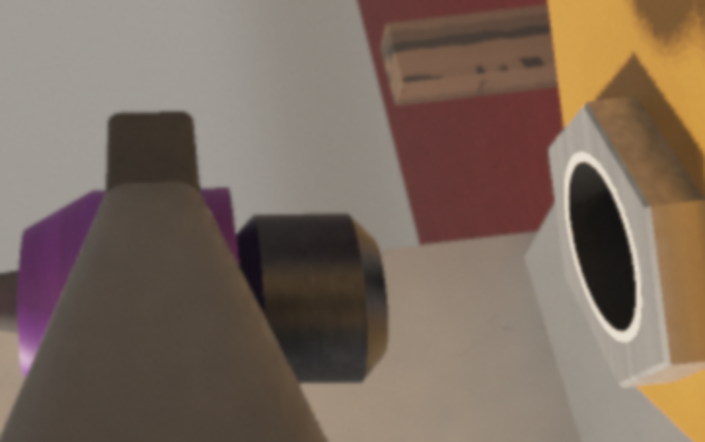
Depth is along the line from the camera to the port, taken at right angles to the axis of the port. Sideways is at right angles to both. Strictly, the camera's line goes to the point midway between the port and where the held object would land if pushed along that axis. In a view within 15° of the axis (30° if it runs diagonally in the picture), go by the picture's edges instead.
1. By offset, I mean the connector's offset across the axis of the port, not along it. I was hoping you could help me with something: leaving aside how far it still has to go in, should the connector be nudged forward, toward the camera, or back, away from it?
back

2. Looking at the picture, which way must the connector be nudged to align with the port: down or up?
Up

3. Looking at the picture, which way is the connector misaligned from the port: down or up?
Down

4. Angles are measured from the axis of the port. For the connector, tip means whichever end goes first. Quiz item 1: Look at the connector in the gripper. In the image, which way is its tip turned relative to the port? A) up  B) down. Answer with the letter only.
B
